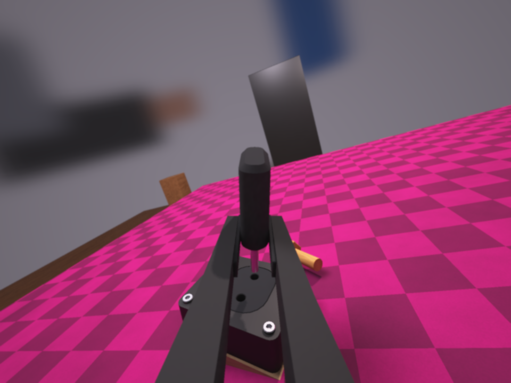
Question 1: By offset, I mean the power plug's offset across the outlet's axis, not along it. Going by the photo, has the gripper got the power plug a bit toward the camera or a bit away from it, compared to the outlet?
A bit toward the camera, 4.2 mm.

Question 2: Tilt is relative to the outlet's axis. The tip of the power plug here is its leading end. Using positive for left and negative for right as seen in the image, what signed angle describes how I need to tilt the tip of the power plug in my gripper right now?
-4.4°

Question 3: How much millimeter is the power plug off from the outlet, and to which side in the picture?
5.8 mm to the right

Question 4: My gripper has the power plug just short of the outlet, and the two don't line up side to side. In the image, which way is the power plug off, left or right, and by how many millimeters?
Right, 5.8 mm

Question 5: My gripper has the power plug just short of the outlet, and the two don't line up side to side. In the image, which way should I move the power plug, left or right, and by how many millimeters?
Left, 5.8 mm

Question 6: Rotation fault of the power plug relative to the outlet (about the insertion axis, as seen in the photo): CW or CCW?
CCW

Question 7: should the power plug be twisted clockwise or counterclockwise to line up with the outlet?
clockwise

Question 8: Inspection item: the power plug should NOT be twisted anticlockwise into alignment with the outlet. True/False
True

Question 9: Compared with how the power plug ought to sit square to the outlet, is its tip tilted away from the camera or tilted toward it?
Away from the camera

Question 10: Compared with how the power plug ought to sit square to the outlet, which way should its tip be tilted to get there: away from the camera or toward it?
Toward it
